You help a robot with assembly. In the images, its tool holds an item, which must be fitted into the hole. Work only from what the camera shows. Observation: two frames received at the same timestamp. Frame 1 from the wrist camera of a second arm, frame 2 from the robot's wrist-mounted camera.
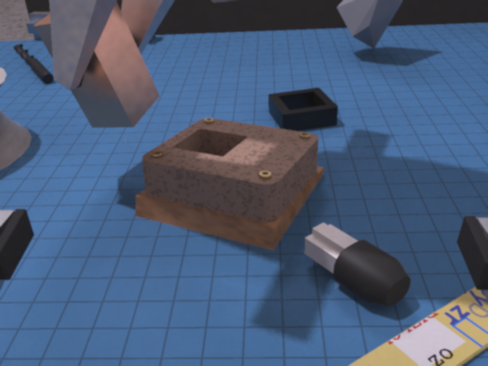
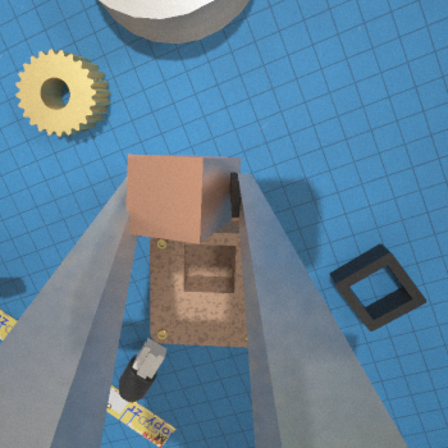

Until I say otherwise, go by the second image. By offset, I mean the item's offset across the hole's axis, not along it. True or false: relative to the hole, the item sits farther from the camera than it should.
False

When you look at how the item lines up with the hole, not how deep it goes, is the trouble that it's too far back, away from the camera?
No

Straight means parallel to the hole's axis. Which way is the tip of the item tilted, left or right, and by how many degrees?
Right, 18 degrees

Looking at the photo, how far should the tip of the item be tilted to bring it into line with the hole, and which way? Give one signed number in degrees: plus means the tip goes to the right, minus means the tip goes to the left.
-18°

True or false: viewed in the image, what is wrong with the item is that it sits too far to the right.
True

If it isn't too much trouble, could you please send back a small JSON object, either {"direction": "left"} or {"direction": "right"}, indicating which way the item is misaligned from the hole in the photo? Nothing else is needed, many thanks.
{"direction": "right"}

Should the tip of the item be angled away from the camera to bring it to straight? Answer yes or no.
no
